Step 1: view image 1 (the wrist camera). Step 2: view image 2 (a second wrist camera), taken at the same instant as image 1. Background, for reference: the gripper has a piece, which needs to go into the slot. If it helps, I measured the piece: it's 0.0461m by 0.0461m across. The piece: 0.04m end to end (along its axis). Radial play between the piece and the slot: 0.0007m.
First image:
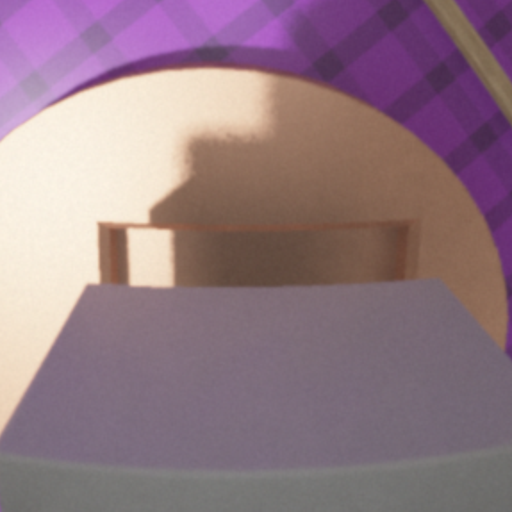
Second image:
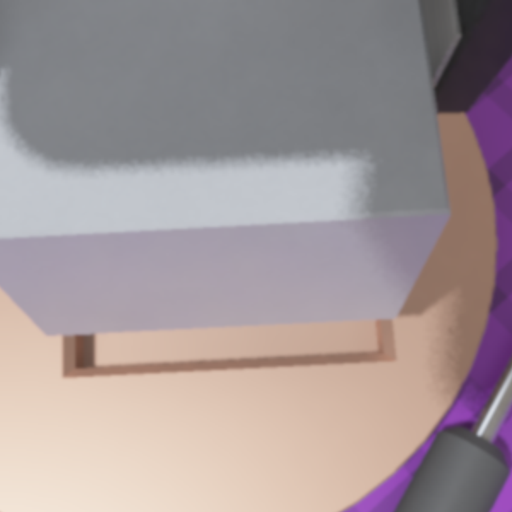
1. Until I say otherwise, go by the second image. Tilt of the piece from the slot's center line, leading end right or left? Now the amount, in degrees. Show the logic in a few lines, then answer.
Leading end at [213, 168]
30 mm back along its center line: [199, 60]
If it were straight, that would be at [196, 69]
The difference has a component of 4.4 px right
At about 9.04 px/mm, that's 4.4 / 9.04 = 0.5 mm
Its back end leans asin(0.5 / 30) = 1° that way, so its leading end points left
Answer: left, 1°
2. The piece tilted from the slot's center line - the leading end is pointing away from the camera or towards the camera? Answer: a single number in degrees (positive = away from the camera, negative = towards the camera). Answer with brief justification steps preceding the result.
If it were straight, the piece would be seen about 22° from end-on
It's seen about 24° from end-on
Its back end leans 24 - 22 = 2° away from the camera, so its leading end points towards the camera
Answer: -2
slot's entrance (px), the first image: [257, 364]
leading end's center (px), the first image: [260, 430]
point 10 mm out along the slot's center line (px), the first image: [259, 396]
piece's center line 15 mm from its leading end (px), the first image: [266, 494]
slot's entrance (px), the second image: [221, 211]
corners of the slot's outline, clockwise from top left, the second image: [75, 86], [356, 68], [384, 350], [72, 367]
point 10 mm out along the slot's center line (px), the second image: [217, 189]
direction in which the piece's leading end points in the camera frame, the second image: [0.05, 0.36, 0.93]
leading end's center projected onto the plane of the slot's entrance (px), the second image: [220, 211]
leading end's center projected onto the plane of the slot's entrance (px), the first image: [257, 364]
